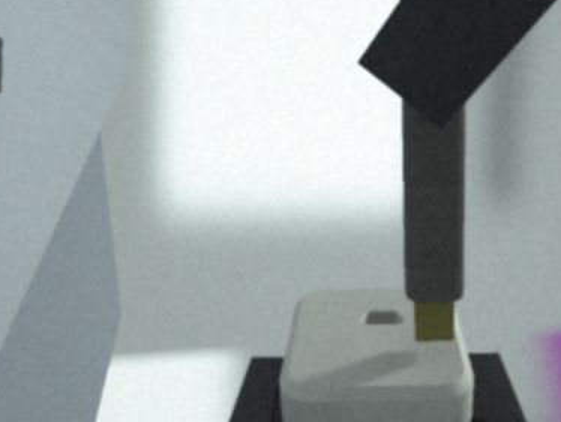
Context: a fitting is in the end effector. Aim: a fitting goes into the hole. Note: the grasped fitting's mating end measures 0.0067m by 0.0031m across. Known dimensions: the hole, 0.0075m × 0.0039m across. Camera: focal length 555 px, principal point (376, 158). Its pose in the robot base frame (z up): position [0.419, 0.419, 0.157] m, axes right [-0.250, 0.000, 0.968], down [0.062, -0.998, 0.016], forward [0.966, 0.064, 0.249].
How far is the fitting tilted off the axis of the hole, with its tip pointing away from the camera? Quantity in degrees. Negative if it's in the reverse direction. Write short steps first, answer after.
If it were straight, the fitting would be seen about 54° from end-on
It's seen about 58° from end-on
Its rear end leans 58 - 54 = 4° away from the camera, so its tip points toward the camera
Final answer: -4
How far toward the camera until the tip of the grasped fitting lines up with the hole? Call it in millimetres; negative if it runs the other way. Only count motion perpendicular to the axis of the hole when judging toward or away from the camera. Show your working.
Tip at (433, 336), hole at (382, 317)
Gap along the axis ≈ 1.9 mm
Pushed straight in, it lands at (433, 345)
Its miss has a component of 26.9 px toward the camera
Scale that way ≈ 3.38 px/mm
Offset = 26.9 / 3.38 = 8.0 mm
Final answer: -8.0
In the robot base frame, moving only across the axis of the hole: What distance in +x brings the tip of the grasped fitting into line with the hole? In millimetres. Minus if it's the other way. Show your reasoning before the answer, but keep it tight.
Move right ≈ -9.1 mm, along [-0.30, -0.01, 0.95]
Move away from the camera ≈ 8.0 mm, along [0.88, 0.37, 0.29]
x: -9.1 × -0.3 + 8.0 × 0.88 = 9.8 mm
Final answer: 9.8
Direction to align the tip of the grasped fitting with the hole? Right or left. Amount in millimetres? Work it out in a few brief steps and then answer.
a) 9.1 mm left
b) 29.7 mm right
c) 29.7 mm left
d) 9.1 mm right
Tip at (433, 336), hole at (382, 317)
Gap along the axis ≈ 1.9 mm
Pushed straight in, it lands at (433, 345)
Its miss has a component of 51.3 px right
Scale that way ≈ 5.61 px/mm
Offset = 51.3 / 5.61 = 9.1 mm
Final answer: a
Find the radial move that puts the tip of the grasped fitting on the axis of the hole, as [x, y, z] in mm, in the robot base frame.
[9.8, 3.1, -6.4]
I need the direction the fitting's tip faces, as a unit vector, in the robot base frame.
[0.29, -0.95, 0.10]
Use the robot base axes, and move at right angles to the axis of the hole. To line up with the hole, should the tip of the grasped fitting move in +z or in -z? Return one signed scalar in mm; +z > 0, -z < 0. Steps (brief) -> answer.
Move right ≈ -9.1 mm, along [-0.30, -0.01, 0.95]
Move away from the camera ≈ 8.0 mm, along [0.88, 0.37, 0.29]
z: -9.1 × 0.95 + 8.0 × 0.29 = -6.3 mm
Final answer: -6.3
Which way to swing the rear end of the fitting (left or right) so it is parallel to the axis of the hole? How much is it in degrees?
right, 1°
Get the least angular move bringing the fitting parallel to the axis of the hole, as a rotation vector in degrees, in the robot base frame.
[0, 0, 4]
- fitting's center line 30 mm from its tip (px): (433, 165)
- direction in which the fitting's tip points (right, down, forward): [0.03, 0.97, 0.24]
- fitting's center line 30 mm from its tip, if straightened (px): (438, 169)
